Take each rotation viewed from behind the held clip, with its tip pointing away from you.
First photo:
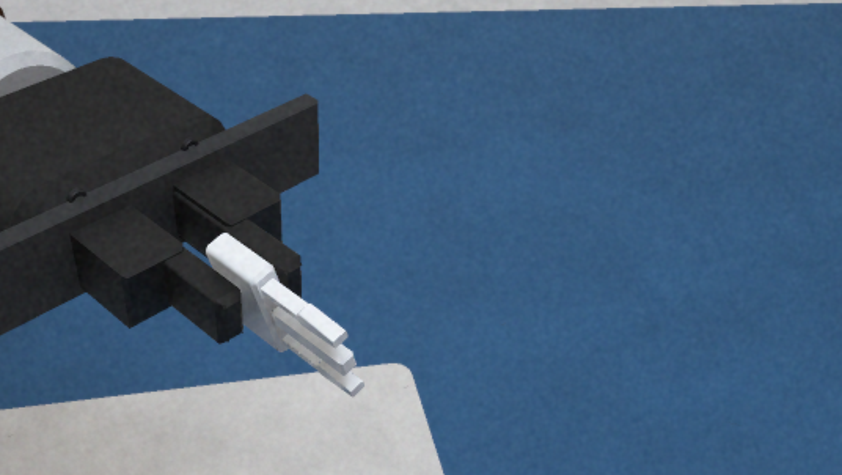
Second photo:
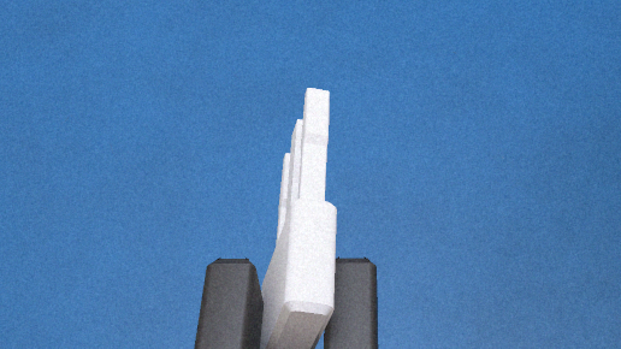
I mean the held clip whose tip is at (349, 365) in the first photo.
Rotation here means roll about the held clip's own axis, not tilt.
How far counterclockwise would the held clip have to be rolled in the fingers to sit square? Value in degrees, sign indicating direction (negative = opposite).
16
